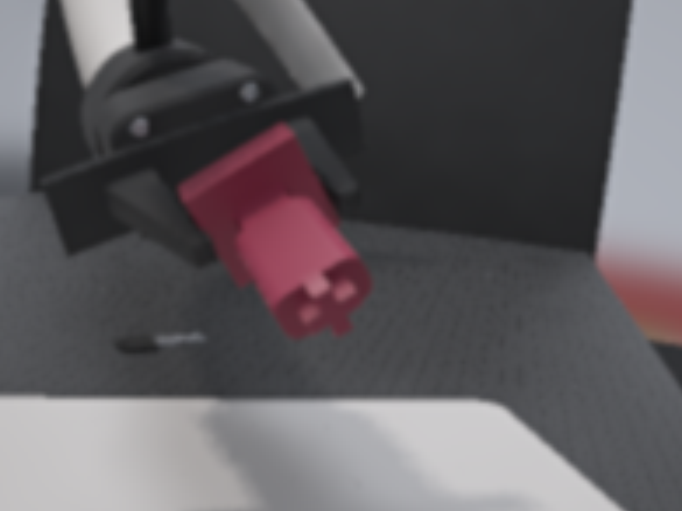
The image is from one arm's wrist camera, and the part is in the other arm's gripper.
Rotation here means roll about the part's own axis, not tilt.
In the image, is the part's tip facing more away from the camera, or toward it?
toward

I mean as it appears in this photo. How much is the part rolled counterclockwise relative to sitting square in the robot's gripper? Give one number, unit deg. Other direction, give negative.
16

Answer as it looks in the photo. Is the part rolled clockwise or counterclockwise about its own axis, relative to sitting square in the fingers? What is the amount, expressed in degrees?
16 degrees counterclockwise
